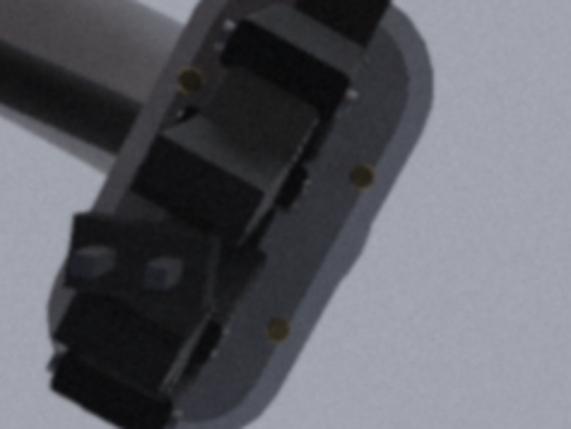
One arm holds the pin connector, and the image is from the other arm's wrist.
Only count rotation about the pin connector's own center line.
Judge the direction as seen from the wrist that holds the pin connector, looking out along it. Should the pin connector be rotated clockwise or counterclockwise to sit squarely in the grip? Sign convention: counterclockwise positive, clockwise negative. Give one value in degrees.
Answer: 19
